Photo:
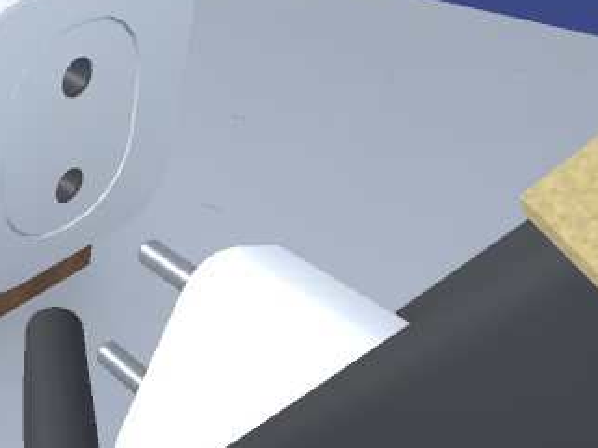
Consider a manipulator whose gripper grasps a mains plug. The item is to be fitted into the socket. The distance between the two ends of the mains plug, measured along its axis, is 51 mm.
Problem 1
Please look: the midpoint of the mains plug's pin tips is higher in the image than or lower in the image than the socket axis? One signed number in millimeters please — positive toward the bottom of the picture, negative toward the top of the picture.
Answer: 17.8

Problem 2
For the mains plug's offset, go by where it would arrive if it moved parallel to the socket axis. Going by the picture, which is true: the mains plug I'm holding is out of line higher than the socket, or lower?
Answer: lower

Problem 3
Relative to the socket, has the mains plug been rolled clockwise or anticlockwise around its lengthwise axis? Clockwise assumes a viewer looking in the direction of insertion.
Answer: clockwise

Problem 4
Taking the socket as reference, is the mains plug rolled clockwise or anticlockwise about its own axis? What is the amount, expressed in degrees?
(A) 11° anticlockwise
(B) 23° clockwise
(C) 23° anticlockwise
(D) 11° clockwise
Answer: B

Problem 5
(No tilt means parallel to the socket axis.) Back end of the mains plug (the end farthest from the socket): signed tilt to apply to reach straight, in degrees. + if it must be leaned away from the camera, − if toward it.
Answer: 6°

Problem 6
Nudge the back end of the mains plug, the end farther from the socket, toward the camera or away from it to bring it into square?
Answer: Away from it

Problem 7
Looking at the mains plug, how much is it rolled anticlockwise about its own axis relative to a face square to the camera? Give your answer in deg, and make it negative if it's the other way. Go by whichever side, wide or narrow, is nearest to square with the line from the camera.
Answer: 27

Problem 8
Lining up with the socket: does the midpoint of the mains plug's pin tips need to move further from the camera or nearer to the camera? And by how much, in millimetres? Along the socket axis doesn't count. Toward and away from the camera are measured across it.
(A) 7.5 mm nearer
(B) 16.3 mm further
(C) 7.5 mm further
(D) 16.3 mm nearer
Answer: D

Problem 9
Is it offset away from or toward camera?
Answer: Away
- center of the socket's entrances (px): [73, 134]
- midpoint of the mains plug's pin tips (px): [125, 301]
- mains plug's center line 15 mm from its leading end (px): [192, 354]
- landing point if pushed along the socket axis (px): [61, 257]
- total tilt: 6°
